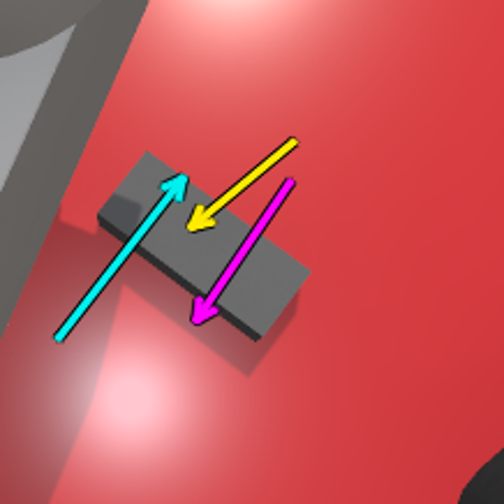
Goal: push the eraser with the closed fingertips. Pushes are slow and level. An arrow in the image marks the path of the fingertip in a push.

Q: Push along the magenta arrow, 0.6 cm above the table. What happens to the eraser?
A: It slides, and turns clockwise by about 55° (seen from above).
